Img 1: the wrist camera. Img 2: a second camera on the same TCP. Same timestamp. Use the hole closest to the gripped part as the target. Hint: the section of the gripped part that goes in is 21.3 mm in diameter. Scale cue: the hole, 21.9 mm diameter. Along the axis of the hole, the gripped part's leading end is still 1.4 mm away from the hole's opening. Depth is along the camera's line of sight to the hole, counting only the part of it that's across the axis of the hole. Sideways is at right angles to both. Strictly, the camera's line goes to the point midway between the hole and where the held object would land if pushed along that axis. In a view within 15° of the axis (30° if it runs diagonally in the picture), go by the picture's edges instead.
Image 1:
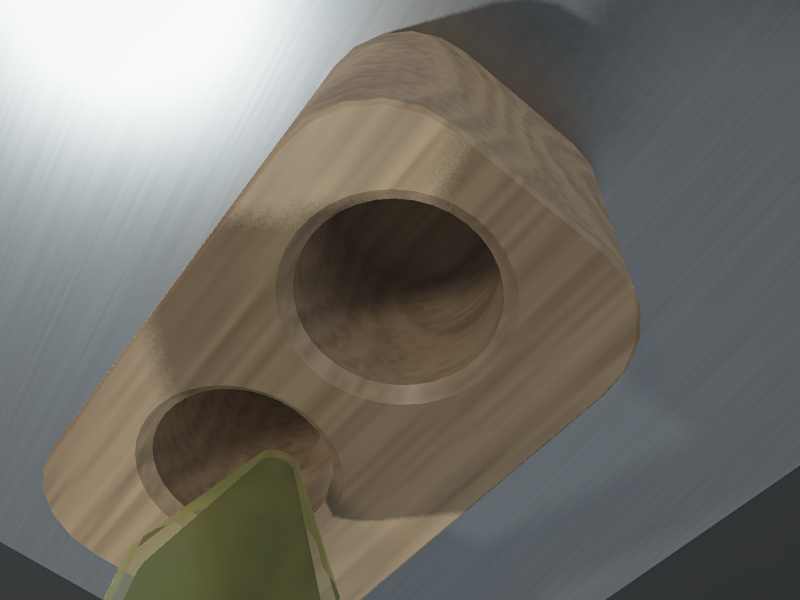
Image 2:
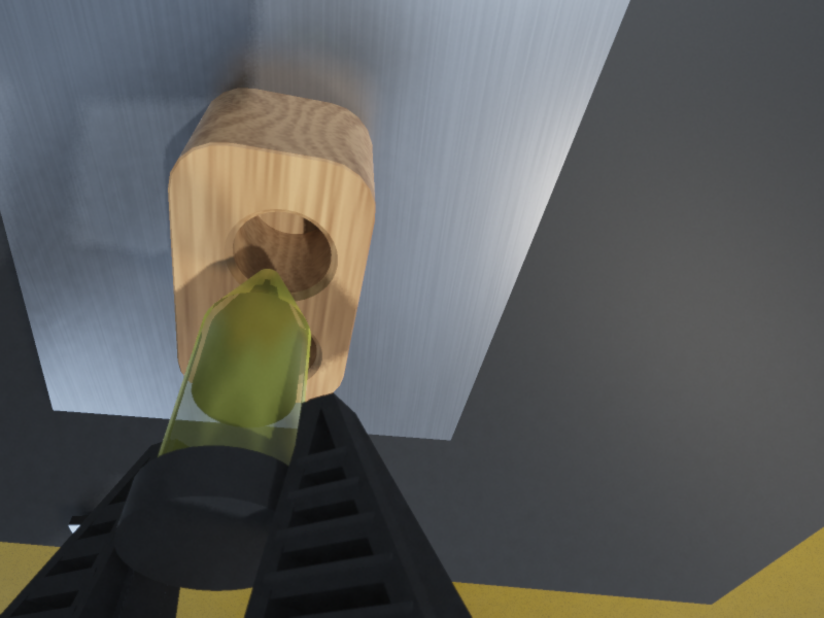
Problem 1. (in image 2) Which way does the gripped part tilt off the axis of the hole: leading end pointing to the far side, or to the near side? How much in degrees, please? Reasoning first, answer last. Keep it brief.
Leading end at (268, 278)
50 mm back along its center line: (230, 465)
If it were straight, that would be at (230, 465)
The difference has a component of 0.0 px to the far side
At about 3.81 px/mm, that's 0.0 / 3.81 = 0.0 mm
Its back end leans asin(0.0 / 50) = 0° that way
Final answer: 0 degrees
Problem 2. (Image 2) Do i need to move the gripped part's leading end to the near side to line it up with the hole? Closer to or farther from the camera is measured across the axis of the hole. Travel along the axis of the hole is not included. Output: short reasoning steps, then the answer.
Image 2: leading end at (268, 278), hole at (281, 258)
Image 1: leading end at (276, 468), hole at (239, 472)
Let g be the gap along the axis, d the offset away from image 2's camera, and s the offset to the right in image 2
s ≈ -2.0 mm
In image 2 it looks 5.0 mm out along the axis: 0.57 g + 0.82 d + 0.01 s = 5.0
In image 1 it looks -1.9 mm out along the axis: 0.69 g - 0.67 d - 0.26 s = -1.9
Solving: g = 1.5 mm, d = 5.1 mm
Final answer: Yes
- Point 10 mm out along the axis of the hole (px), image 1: (214, 535)
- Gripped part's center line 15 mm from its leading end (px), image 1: (241, 569)
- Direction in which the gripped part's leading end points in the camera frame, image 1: [0.09, -0.48, 0.87]
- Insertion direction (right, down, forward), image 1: [0.09, -0.48, 0.87]
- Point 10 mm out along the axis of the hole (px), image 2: (277, 285)
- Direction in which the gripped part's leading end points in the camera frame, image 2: [-0.08, -0.63, 0.77]
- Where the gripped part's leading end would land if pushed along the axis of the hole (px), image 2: (269, 274)
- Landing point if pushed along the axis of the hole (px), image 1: (279, 459)
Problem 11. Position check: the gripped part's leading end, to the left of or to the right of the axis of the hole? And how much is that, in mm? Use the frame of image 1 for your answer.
Right, 3.9 mm
